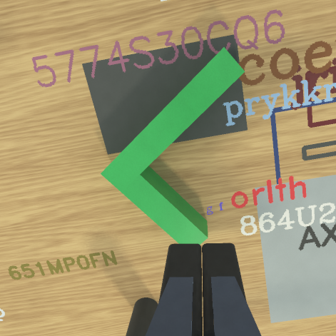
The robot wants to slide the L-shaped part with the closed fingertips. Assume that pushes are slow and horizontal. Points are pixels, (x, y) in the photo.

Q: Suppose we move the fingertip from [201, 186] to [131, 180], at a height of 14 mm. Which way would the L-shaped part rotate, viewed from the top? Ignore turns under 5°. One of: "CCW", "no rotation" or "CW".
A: CW

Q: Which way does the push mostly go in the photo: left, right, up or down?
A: left
